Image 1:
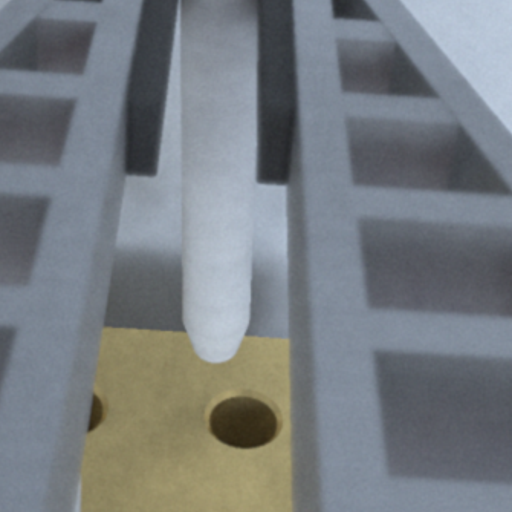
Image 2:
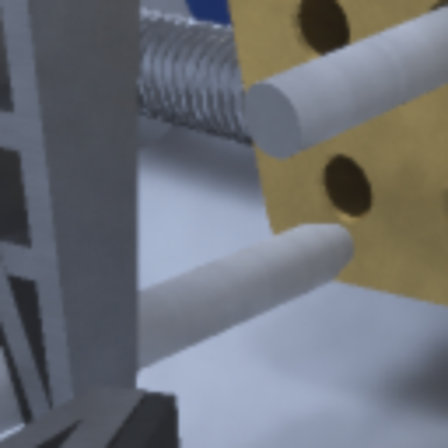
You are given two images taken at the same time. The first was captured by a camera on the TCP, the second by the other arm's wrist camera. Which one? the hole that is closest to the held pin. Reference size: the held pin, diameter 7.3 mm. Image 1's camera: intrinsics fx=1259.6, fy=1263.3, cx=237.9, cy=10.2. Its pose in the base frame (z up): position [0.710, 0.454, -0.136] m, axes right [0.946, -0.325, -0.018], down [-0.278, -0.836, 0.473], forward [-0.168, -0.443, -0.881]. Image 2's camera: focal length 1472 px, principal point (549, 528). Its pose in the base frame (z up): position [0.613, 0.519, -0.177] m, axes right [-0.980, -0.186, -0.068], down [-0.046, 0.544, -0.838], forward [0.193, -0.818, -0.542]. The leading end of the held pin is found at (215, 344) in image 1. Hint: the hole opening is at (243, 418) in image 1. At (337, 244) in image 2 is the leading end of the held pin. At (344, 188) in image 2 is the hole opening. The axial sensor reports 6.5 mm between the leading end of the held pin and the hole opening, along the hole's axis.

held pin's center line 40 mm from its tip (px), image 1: (219, 51)
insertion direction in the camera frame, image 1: [-0.07, 0.88, 0.47]
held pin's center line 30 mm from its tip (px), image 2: (157, 322)
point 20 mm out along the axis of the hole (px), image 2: (230, 246)
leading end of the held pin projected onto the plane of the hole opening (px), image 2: (371, 225)
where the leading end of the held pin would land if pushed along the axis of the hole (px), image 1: (212, 387)
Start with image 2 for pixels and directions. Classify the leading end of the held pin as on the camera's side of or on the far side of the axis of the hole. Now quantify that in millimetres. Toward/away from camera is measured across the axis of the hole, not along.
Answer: camera's side, 1.2 mm
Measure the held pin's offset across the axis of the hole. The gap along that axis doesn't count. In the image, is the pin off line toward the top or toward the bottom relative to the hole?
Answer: Toward the bottom
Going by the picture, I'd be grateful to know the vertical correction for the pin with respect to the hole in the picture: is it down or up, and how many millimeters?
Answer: Up, 5.4 mm
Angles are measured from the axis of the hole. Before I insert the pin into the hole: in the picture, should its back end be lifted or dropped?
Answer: Dropped
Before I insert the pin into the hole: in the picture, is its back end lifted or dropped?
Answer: Lifted
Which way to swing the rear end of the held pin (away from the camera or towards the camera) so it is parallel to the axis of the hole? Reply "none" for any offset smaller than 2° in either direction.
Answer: away
